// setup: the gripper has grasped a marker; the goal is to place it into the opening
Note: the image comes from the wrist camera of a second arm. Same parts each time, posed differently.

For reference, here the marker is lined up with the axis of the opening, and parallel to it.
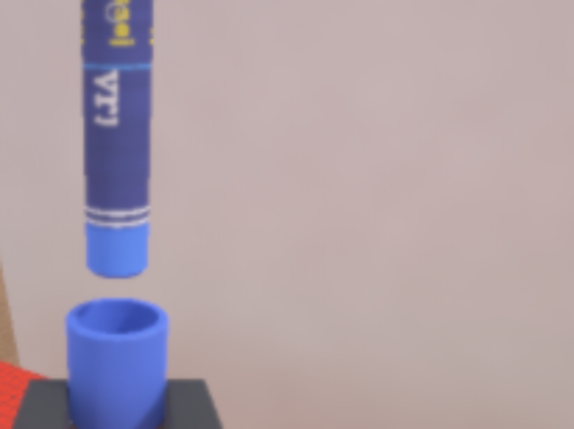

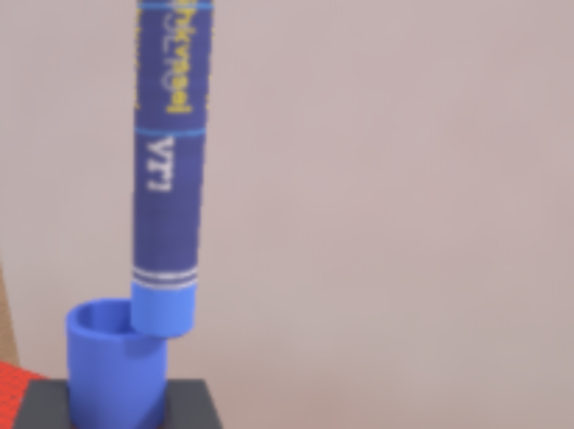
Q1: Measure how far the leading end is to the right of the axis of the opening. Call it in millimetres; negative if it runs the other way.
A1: +8.5
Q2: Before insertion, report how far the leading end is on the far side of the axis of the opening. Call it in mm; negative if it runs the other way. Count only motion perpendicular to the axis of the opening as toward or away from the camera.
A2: -6.7
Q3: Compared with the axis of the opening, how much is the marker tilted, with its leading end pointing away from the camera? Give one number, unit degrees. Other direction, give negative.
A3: 0
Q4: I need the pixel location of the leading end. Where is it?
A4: (161, 328)
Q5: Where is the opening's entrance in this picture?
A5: (117, 316)

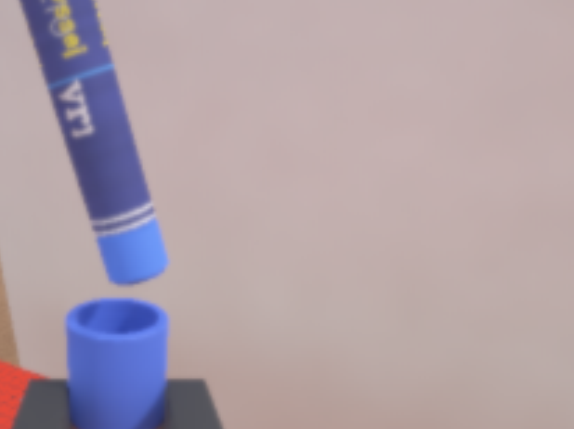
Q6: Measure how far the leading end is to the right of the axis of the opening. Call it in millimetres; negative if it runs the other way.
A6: +4.3
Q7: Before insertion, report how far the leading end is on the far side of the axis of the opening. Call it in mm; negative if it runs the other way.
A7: -2.4
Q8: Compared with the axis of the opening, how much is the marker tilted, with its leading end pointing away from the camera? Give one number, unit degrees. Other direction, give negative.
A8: -4
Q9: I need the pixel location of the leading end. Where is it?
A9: (140, 275)
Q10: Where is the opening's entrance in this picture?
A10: (117, 316)

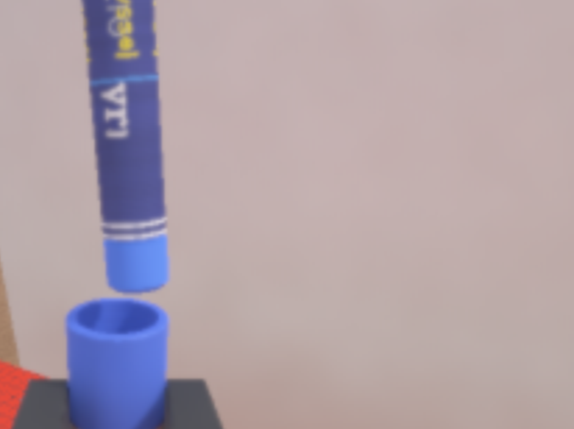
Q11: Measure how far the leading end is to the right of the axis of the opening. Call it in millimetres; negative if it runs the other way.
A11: +4.0
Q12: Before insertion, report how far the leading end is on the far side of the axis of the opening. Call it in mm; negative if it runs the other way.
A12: -2.8
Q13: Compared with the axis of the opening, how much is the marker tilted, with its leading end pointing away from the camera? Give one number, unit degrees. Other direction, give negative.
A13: -6
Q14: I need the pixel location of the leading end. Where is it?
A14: (138, 286)
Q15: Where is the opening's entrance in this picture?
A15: (117, 316)

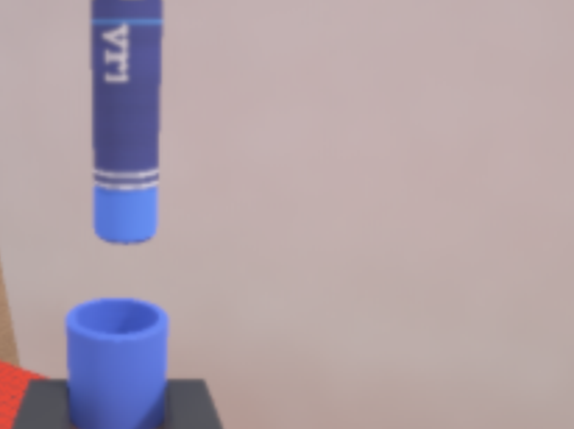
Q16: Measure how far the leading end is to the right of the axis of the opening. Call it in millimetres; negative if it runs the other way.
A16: +1.5
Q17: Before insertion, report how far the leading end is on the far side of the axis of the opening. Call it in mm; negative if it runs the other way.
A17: +0.7
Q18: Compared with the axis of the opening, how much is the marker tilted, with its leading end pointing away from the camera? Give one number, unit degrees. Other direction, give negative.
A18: 0
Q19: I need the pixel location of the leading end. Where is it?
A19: (125, 236)
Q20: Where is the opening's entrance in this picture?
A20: (117, 316)

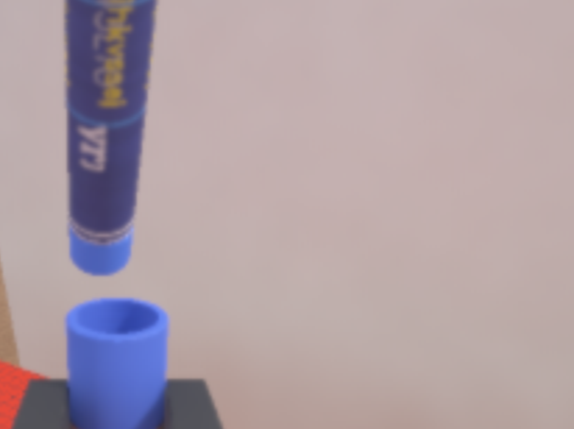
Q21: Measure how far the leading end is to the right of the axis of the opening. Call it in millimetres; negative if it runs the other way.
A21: -3.2
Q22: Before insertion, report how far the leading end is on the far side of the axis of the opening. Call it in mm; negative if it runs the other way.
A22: +1.4
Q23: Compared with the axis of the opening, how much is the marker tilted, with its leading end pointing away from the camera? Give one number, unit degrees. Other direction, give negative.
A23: +33
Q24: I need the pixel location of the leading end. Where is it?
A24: (99, 254)
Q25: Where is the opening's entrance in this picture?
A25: (117, 316)

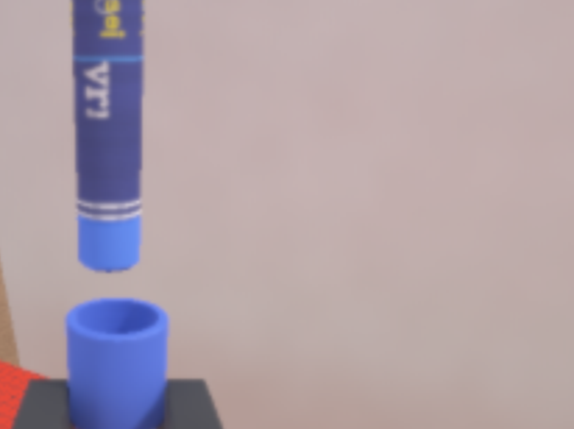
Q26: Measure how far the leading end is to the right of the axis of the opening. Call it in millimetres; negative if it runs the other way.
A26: -1.5
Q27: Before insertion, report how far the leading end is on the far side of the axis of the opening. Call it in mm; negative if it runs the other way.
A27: +0.6
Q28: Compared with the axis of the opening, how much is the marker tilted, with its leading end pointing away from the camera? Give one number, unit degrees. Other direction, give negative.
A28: 0
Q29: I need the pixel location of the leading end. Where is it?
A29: (109, 263)
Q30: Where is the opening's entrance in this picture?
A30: (117, 316)

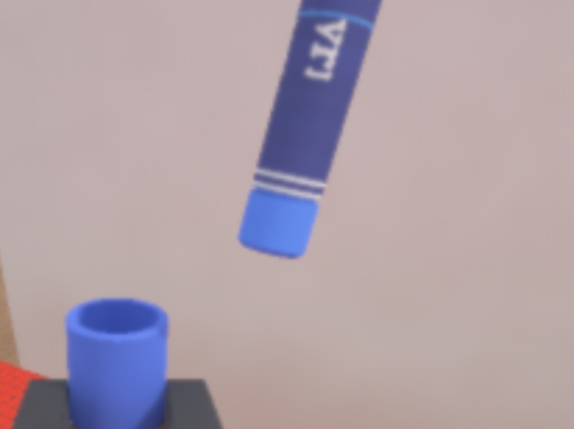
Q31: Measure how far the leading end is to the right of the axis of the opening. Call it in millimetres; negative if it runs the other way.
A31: +26.5
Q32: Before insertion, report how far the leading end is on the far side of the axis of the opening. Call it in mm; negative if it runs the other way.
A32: -7.2
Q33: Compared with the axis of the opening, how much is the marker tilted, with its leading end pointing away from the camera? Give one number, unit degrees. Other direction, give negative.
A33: -9
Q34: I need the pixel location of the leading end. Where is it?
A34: (269, 251)
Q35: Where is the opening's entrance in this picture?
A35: (117, 316)
